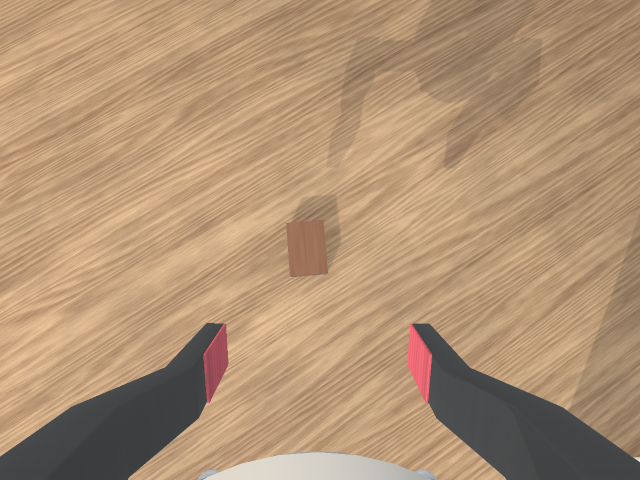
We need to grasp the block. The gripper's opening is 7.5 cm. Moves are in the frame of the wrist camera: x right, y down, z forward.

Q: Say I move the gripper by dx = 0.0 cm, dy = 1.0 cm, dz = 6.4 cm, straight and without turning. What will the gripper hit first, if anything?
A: Nothing

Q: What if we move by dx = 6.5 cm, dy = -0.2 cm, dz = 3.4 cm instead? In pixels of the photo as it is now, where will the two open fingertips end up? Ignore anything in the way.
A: (371, 317) and (513, 317)

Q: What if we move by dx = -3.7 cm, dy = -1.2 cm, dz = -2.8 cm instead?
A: (83, 337) and (318, 338)

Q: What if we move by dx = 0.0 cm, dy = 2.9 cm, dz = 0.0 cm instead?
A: (227, 413) and (408, 413)

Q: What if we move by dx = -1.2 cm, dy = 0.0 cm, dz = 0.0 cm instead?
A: (198, 344) and (379, 344)

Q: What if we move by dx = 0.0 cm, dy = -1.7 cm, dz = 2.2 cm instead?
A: (241, 294) and (395, 294)

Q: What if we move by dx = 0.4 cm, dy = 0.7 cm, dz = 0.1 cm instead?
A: (237, 360) and (416, 360)

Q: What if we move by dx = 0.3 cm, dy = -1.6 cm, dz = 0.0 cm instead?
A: (233, 305) and (414, 305)

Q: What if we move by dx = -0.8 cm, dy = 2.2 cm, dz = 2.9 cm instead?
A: (229, 368) and (376, 368)
